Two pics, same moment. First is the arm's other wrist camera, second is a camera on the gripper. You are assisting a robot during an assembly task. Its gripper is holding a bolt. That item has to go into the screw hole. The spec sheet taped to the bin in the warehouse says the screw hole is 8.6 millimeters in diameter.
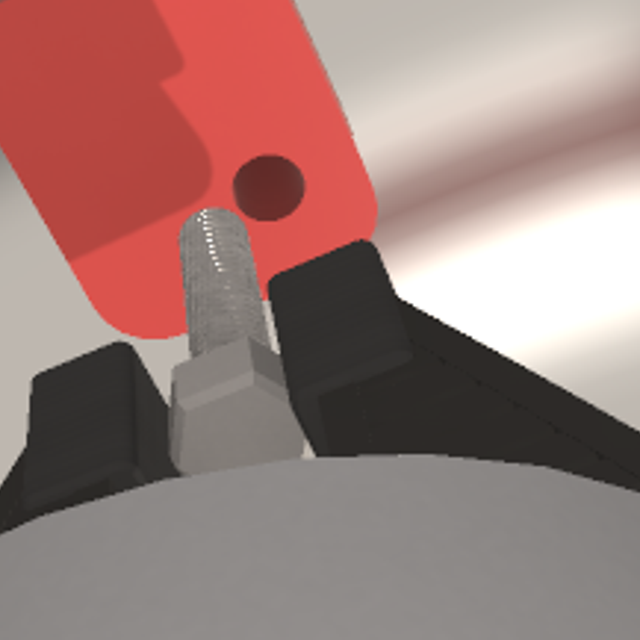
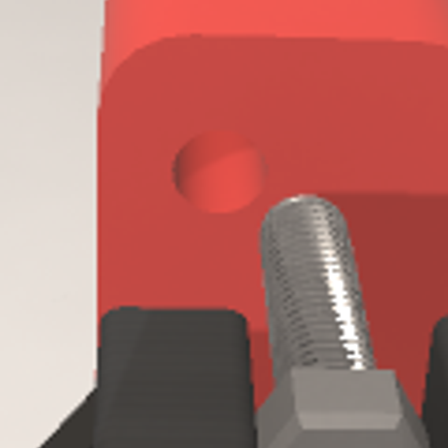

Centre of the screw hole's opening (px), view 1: (268, 188)
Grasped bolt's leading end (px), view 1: (213, 237)
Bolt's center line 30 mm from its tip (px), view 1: (236, 395)
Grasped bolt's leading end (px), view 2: (303, 232)
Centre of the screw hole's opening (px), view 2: (219, 172)
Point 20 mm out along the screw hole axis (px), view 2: (227, 288)
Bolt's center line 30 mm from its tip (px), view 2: (333, 432)
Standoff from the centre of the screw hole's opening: 0.85 cm
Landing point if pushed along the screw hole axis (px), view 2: (296, 186)
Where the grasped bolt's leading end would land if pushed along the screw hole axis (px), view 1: (208, 203)
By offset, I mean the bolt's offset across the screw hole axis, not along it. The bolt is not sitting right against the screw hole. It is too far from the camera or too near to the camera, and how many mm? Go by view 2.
Too far from the camera, by 2.3 mm.
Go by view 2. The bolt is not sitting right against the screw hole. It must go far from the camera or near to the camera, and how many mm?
Near to the camera, by 2.3 mm.
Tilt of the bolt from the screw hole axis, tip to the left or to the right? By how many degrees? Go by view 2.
0 degrees
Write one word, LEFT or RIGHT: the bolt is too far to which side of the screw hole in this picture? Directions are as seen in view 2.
RIGHT
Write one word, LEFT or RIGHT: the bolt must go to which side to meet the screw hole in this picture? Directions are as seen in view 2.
LEFT
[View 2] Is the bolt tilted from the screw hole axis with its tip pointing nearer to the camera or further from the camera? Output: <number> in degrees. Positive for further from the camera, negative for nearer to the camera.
2
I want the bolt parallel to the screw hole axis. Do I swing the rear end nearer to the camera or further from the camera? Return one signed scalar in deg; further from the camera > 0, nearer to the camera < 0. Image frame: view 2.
2
